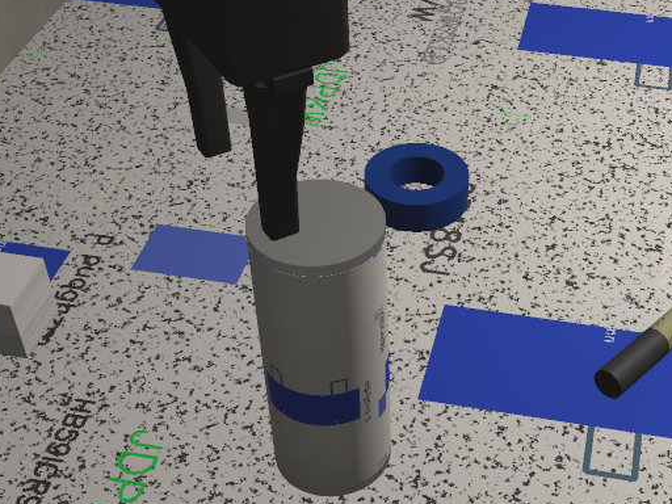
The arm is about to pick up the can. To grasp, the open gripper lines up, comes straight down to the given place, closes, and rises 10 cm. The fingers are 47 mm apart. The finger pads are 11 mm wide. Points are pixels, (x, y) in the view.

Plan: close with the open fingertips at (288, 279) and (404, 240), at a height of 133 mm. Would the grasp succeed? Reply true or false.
false
